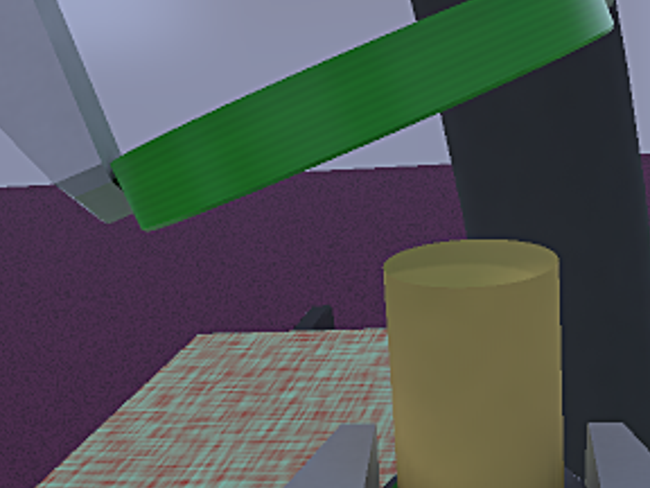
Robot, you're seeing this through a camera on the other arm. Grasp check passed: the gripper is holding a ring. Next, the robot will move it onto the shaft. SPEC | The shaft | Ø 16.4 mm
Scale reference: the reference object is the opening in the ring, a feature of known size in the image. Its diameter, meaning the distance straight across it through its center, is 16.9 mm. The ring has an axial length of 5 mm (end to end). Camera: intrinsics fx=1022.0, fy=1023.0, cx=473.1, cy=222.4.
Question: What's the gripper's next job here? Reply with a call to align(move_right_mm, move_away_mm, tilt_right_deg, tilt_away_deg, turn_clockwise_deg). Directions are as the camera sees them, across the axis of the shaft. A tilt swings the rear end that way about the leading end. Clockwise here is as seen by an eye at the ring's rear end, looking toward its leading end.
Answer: align(6.9, 14.4, 20, -5, 0)
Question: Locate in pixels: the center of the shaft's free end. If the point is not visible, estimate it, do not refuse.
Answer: [470, 261]
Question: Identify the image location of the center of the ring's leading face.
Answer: [381, 127]
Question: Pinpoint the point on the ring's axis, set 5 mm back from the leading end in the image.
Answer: [354, 66]
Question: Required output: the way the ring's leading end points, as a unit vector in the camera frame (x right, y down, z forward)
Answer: [0.39, 0.91, 0.15]
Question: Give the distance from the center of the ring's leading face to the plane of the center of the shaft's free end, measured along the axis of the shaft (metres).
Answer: 0.0151
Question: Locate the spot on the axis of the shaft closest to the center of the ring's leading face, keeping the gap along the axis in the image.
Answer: [463, 100]
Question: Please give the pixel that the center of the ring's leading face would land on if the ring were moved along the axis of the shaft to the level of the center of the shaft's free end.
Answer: [393, 315]
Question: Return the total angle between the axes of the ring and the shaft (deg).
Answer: 21.0
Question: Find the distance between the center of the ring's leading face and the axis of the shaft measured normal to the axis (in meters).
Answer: 0.0160
